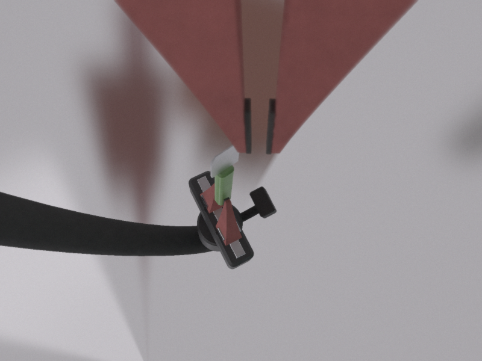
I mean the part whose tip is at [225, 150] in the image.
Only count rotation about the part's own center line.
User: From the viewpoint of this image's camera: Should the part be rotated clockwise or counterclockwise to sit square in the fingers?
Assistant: clockwise
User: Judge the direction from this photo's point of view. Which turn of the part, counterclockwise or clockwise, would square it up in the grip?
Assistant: clockwise
